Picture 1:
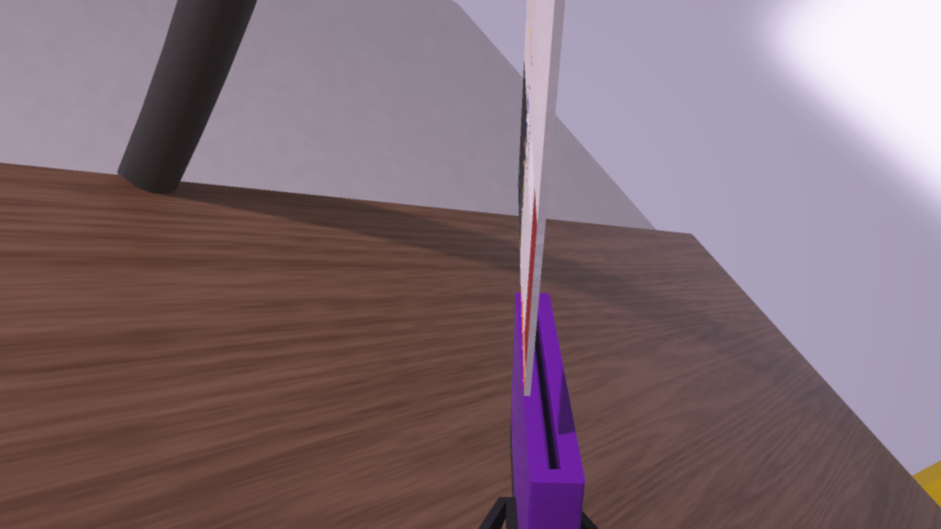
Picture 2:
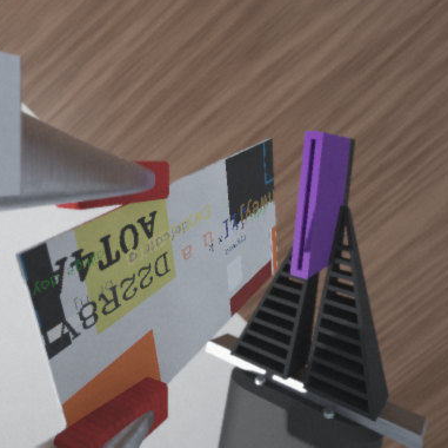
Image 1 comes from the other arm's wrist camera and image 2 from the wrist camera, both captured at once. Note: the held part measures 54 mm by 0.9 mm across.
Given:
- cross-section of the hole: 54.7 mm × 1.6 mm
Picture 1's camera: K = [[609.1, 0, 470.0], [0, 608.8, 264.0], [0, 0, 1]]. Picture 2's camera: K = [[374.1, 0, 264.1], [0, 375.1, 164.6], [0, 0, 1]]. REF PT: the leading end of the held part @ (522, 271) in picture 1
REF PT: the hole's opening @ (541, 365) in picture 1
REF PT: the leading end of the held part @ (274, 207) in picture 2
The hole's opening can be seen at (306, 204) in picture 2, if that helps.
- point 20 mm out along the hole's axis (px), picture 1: (547, 269)
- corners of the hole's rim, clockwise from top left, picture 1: (529, 300), (536, 300), (560, 463), (549, 463)
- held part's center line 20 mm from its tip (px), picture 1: (528, 176)
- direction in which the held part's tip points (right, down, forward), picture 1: [0.01, 0.75, 0.66]
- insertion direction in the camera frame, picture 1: [0.00, 0.91, 0.41]
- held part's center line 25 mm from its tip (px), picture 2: (235, 236)
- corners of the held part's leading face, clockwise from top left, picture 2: (270, 141), (272, 141), (277, 266), (275, 265)
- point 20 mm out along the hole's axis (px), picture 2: (284, 209)
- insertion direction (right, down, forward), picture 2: [0.51, 0.01, 0.86]
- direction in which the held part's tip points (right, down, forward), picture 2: [0.52, -0.29, 0.80]
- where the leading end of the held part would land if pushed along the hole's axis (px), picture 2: (296, 203)
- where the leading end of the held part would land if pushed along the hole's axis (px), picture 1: (518, 364)
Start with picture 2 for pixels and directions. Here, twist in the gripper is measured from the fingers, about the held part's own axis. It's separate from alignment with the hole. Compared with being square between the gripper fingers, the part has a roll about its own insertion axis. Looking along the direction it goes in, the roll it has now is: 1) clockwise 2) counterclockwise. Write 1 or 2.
1
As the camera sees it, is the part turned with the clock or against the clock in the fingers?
with
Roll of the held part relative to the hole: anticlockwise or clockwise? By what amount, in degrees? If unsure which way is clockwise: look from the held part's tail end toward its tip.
1° clockwise
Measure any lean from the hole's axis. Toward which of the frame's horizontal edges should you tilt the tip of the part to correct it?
Toward the bottom edge
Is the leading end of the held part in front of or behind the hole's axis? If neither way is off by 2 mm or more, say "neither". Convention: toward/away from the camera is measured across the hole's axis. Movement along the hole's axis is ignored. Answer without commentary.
behind
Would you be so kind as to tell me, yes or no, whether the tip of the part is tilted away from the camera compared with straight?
No
